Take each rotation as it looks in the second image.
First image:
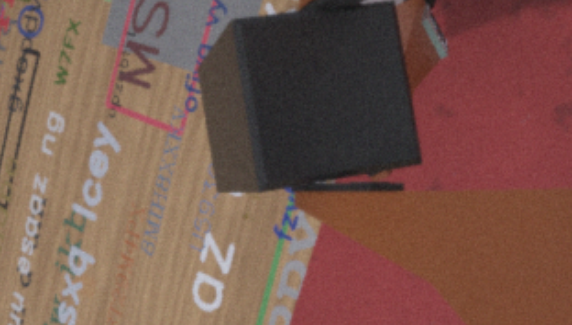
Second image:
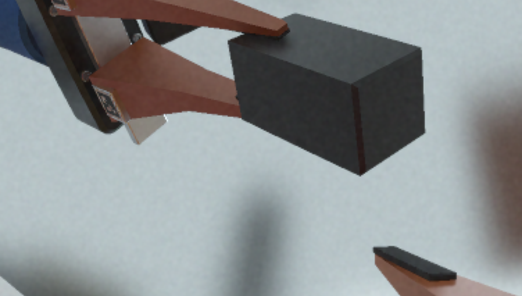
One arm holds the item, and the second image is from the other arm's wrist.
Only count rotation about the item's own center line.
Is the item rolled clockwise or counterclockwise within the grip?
Clockwise
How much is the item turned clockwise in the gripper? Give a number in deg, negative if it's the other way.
11
